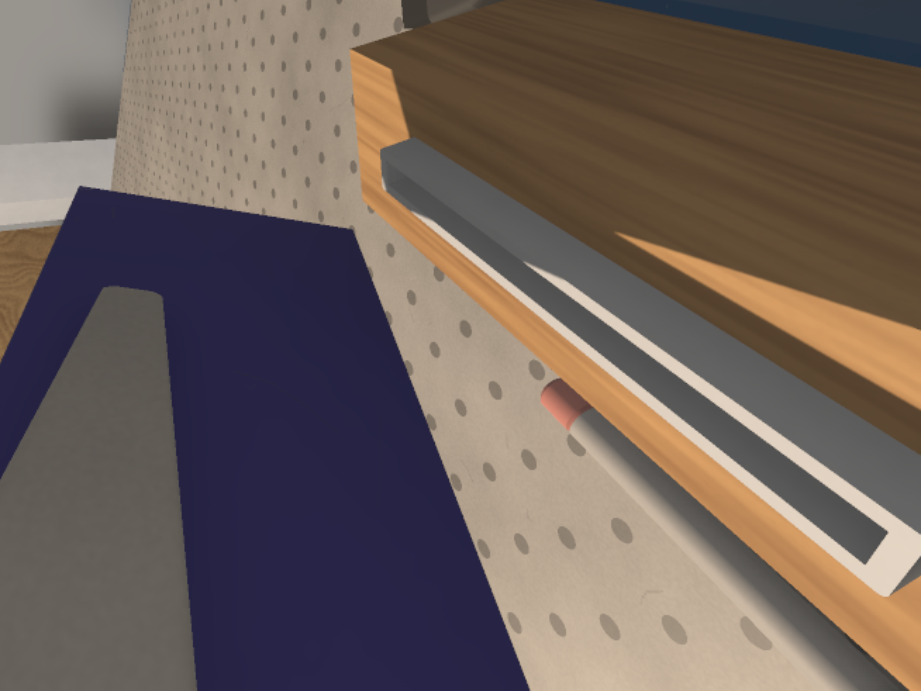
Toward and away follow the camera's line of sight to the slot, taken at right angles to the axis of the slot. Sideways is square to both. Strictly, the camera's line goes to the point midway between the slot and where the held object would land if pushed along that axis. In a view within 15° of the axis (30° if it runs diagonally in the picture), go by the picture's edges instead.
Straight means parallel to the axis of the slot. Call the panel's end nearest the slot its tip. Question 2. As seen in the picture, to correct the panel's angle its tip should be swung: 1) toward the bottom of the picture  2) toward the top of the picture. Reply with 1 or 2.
2

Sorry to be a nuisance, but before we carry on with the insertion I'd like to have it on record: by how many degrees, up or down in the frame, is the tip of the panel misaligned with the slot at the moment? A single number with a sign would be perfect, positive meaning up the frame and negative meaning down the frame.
-28°

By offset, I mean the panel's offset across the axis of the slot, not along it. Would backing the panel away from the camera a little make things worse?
Yes

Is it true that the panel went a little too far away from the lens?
Yes

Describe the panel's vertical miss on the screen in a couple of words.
Too far down

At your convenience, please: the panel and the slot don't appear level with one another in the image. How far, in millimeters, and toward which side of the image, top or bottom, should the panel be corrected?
Toward the top, 4.1 mm
